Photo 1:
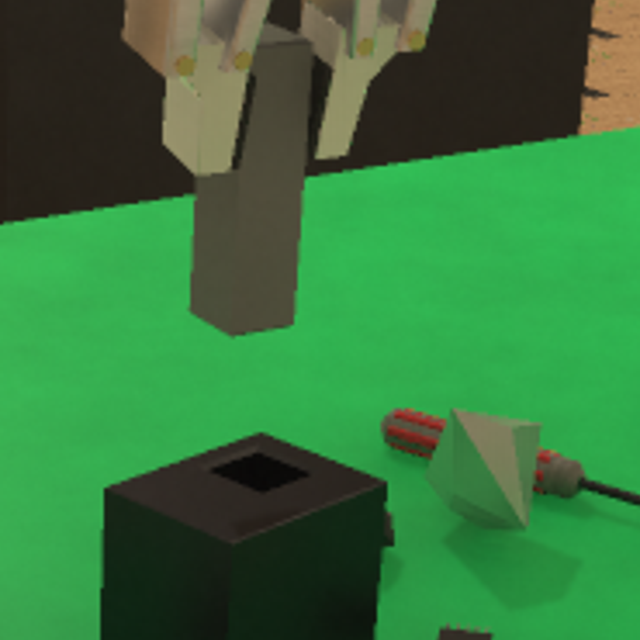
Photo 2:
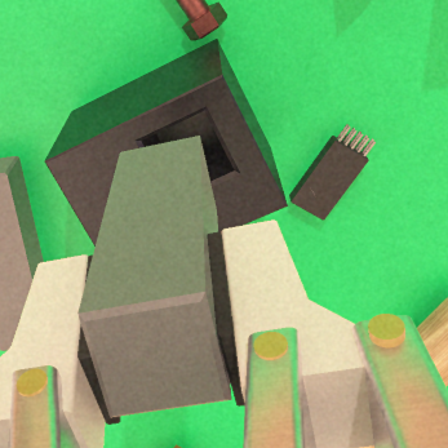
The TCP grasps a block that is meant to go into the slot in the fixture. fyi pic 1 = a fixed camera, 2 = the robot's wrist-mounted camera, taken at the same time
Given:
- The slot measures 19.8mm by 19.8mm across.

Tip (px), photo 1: [241, 321]
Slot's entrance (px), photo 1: [259, 468]
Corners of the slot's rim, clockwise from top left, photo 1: [204, 466], [257, 447], [315, 470], [262, 490]
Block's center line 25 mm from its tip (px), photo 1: [247, 223]
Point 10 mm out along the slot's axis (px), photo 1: [262, 431]
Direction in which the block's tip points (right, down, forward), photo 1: [-0.05, 0.89, 0.45]
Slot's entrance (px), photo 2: [187, 157]
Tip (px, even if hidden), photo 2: [168, 179]
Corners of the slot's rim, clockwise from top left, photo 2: [140, 142], [204, 112], [234, 172], [172, 200]
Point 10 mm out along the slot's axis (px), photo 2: [187, 169]
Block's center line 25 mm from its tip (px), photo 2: [165, 225]
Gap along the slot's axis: 36 mm
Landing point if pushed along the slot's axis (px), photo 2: [173, 131]
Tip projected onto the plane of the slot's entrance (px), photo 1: [233, 458]

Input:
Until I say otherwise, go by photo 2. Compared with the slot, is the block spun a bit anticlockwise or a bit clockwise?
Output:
clockwise

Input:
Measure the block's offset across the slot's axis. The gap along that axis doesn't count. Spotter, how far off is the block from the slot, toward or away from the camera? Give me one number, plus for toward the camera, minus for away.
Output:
+7 mm

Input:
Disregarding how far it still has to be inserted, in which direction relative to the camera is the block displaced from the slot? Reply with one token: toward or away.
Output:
toward

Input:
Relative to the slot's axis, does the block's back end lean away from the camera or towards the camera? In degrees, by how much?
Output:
0°

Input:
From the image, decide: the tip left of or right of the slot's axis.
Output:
Left

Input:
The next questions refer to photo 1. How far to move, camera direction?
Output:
6 mm toward the camera.
